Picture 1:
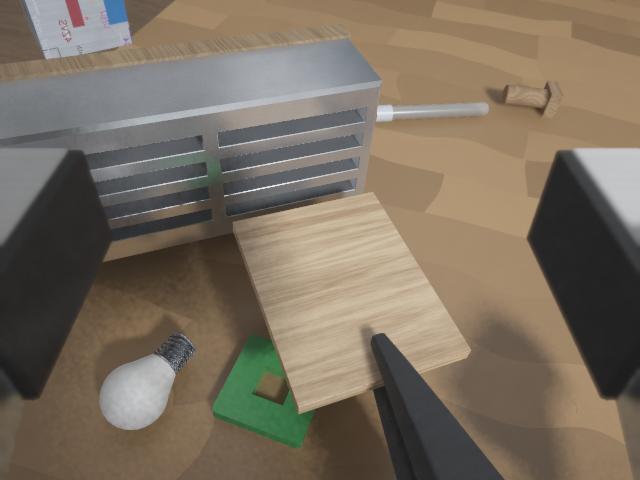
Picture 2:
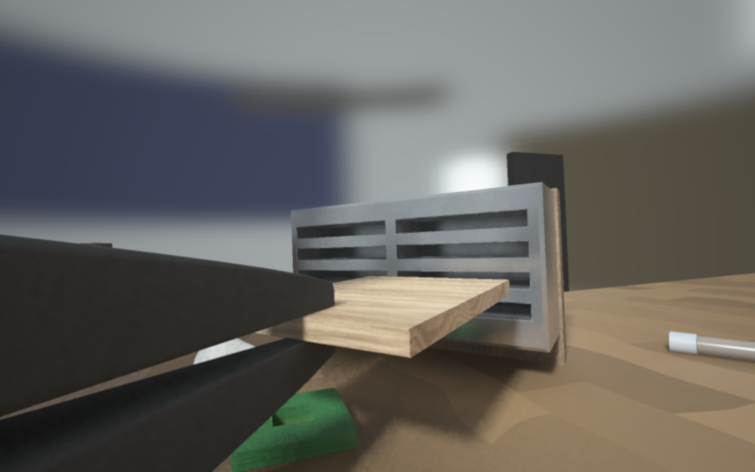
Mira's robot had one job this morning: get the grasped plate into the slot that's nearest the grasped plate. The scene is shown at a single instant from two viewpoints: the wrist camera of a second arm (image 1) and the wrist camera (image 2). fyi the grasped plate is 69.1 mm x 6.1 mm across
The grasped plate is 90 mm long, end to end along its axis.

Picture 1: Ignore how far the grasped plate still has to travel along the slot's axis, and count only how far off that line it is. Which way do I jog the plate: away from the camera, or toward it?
away

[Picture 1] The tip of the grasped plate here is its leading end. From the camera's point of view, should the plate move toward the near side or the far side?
Toward the far side.

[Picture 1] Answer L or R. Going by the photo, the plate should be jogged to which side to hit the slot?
R
